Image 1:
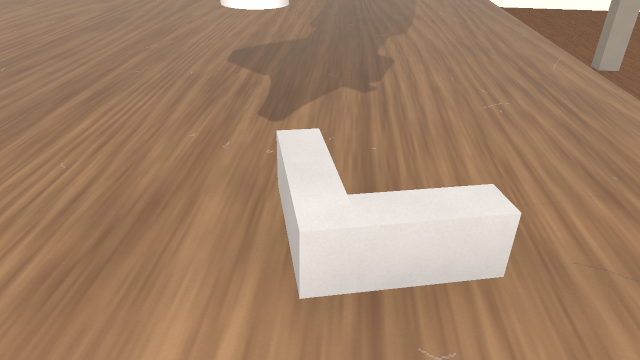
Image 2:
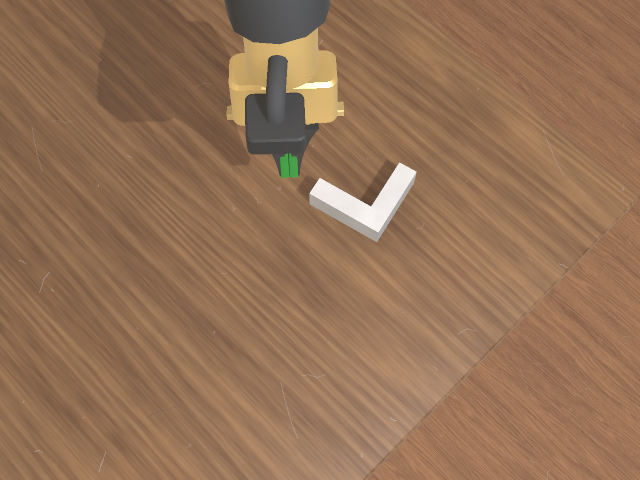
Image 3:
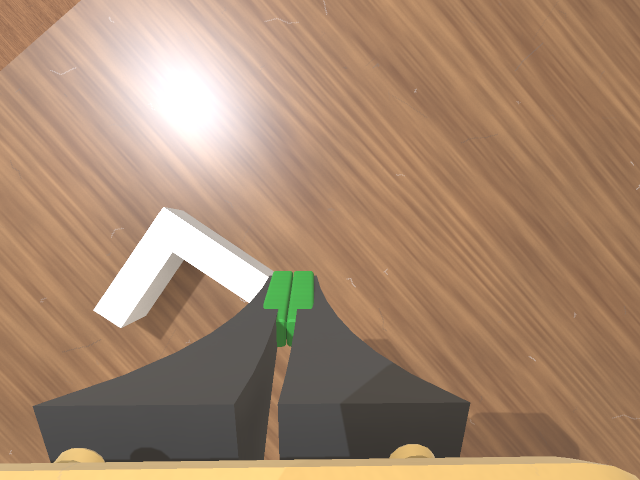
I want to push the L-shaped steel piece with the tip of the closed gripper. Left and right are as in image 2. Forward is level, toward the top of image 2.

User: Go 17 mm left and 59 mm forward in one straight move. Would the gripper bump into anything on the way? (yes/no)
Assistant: no
